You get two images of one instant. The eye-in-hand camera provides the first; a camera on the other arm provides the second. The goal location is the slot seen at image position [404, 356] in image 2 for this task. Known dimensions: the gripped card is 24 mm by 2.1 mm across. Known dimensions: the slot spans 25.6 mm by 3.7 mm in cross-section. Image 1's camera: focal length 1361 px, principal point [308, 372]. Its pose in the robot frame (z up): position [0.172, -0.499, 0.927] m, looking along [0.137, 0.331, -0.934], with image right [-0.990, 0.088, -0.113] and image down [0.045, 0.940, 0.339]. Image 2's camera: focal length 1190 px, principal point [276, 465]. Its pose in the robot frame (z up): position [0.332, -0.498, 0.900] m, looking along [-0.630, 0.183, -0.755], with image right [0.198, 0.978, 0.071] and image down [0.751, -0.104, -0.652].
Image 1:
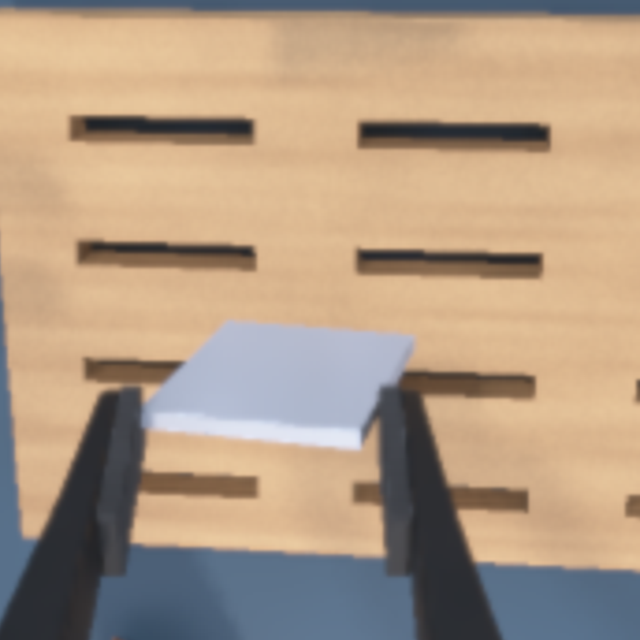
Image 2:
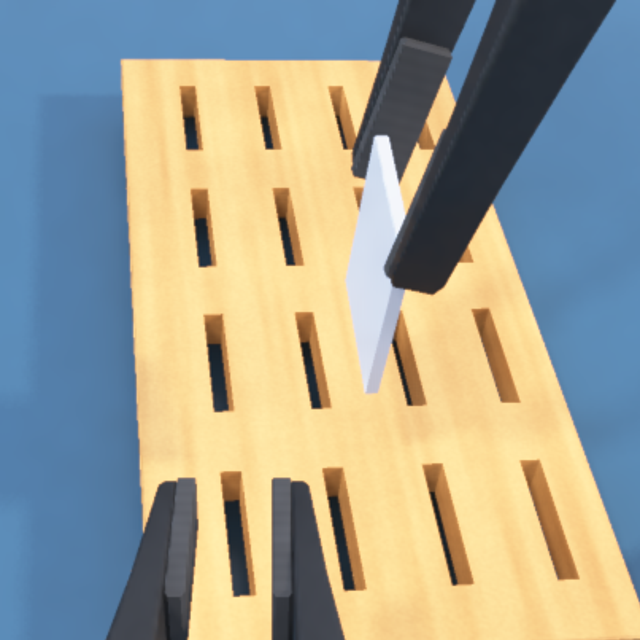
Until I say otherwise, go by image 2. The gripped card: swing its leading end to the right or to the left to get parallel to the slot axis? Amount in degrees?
2 degrees right
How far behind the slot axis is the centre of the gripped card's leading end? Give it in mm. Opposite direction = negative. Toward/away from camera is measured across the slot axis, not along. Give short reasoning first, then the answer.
Image 2: leading end at [360, 335], slot at [404, 356]
Image 1: leading end at [320, 335], slot at [443, 384]
Let g be the gap along the axis, d the offset away from image 2's camera, and s the offset to the right in image 2
s ≈ -8.2 mm
In image 2 it looks 1.9 mm out along the axis: 0.73 g + 0.68 d + 0.02 s = 1.9
In image 1 it looks -15.8 mm across the axis (right is positive): 0.96 d - 0.27 s = -15.8
Solving: g = 20.3 mm, d = -18.8 mm
Answer: -18.8
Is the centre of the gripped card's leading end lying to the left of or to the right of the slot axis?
Left
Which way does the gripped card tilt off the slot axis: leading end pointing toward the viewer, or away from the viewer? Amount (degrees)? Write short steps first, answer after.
If it were straight, the gripped card would be seen about 48° from end-on
It's seen about 40° from end-on
Its back end leans 48 - 40 = 8° toward the viewer, so its leading end points away from the viewer
Answer: 8 degrees away
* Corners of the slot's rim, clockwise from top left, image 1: [353, 368], [536, 375], [534, 400], [353, 392]
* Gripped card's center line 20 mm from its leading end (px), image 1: [277, 390]
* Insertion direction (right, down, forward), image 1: [0.11, -0.34, 0.93]
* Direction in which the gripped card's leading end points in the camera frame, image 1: [0.25, -0.33, 0.91]
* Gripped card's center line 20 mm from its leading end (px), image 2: [380, 251]
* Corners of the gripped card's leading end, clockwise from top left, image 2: [345, 281], [357, 280], [377, 394], [364, 394]
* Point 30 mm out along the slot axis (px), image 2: [431, 228]
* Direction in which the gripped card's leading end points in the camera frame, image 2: [-0.09, 0.55, 0.83]
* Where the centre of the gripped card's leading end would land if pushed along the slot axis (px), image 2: [346, 419]
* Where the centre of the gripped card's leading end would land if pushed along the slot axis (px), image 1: [335, 289]
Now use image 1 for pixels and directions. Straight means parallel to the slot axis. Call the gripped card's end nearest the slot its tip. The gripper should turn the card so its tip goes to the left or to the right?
So the tip goes to the left.
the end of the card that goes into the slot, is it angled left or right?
right
